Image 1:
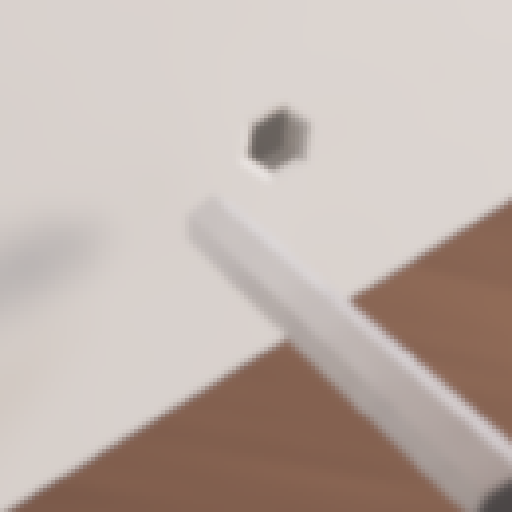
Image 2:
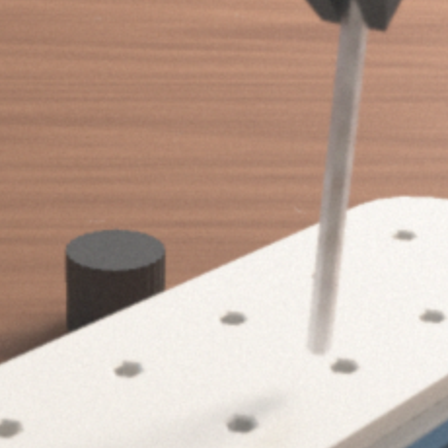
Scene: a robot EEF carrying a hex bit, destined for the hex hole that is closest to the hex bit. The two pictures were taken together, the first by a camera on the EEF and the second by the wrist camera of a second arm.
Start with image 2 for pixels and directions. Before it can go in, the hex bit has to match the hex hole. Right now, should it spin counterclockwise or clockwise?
clockwise
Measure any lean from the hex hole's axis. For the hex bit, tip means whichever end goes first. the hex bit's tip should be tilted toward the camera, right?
yes
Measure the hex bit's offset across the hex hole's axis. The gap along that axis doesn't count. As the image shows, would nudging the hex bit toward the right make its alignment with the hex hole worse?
No
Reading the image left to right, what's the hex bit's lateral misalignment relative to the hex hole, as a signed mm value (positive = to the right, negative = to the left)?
-3 mm
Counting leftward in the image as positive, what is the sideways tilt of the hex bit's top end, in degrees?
-3°
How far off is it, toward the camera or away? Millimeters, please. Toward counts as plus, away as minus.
+5 mm
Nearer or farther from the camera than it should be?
nearer
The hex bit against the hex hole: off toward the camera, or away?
toward the camera
